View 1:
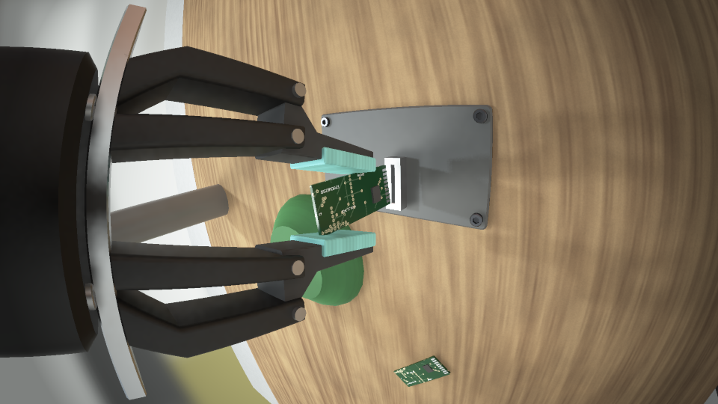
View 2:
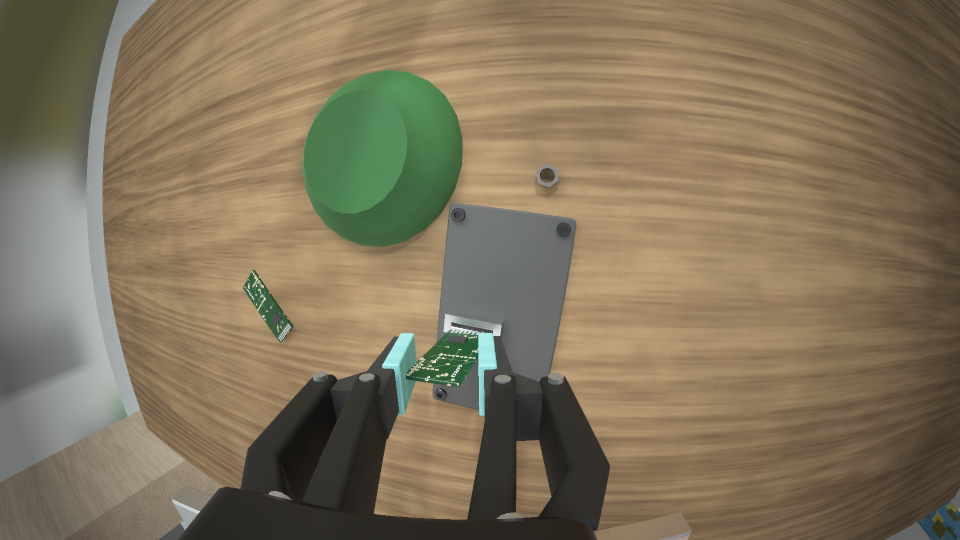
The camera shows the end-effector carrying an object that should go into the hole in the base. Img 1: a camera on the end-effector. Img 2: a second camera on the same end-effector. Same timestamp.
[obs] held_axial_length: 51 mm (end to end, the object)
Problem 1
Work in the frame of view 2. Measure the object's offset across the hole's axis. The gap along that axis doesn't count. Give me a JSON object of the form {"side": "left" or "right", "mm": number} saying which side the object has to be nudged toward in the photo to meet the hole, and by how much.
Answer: {"side": "left", "mm": 1.0}
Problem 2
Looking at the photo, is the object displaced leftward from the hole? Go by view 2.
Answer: No
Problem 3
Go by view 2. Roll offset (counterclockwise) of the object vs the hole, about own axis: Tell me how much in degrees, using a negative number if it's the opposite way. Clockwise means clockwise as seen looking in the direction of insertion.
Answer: 7
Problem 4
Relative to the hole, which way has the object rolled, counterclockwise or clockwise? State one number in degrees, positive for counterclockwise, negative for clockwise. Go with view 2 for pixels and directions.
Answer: 7
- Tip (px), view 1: [387, 184]
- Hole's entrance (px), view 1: [392, 184]
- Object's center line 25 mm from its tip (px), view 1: [357, 195]
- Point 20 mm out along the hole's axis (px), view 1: [371, 192]
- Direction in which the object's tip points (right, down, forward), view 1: [0.60, -0.25, 0.76]
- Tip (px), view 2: [470, 332]
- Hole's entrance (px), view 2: [471, 328]
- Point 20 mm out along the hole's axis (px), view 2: [459, 343]
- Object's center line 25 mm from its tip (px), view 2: [454, 353]
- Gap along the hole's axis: 5.7 mm
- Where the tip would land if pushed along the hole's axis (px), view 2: [473, 329]
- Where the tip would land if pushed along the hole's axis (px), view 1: [392, 182]
